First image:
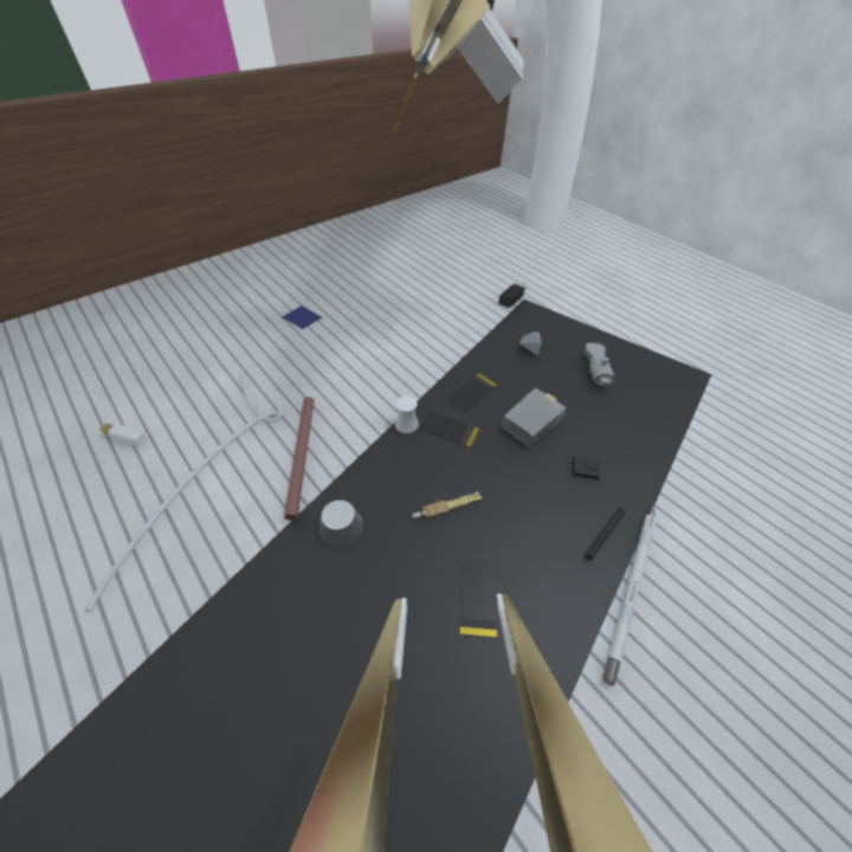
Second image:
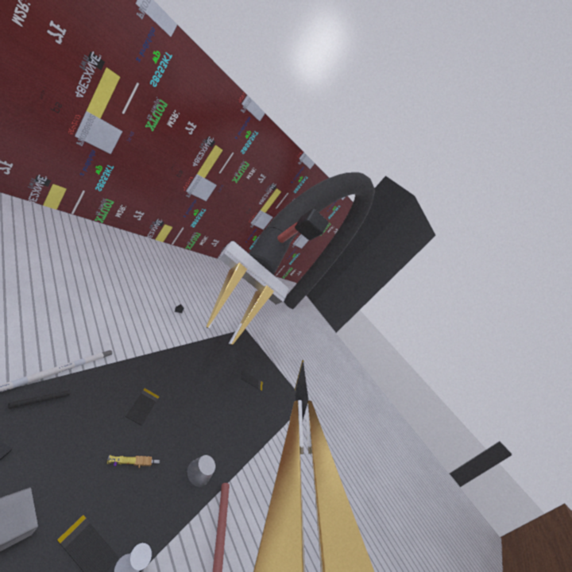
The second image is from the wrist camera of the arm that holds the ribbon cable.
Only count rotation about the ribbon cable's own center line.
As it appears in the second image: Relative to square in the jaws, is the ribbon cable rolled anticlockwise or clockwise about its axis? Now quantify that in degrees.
16.9 degrees clockwise
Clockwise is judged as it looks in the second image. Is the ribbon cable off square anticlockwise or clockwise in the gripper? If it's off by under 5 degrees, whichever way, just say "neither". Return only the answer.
Clockwise
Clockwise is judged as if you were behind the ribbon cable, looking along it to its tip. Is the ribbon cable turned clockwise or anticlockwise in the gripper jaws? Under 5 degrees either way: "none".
Clockwise
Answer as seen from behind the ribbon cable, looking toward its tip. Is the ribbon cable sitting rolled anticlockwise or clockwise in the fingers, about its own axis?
Clockwise
